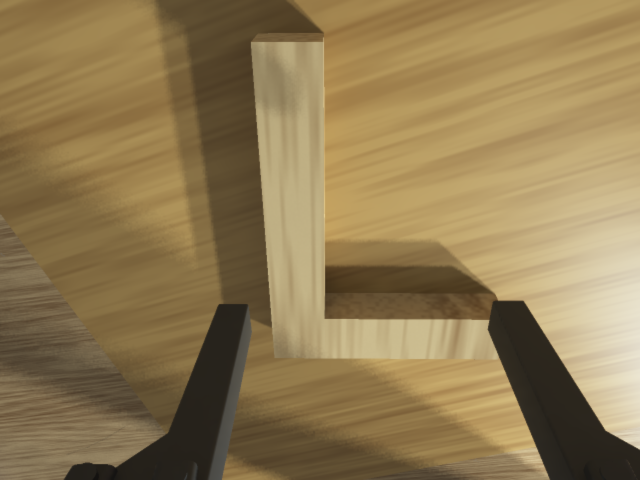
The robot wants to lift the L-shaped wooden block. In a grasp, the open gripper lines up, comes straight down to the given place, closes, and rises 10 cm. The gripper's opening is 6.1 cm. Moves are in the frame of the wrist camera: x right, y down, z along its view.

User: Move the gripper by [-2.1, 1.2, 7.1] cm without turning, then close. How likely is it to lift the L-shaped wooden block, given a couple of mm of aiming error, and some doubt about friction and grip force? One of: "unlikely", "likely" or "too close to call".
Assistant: unlikely

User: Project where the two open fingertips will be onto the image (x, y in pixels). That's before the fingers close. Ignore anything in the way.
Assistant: [223, 319] and [376, 318]
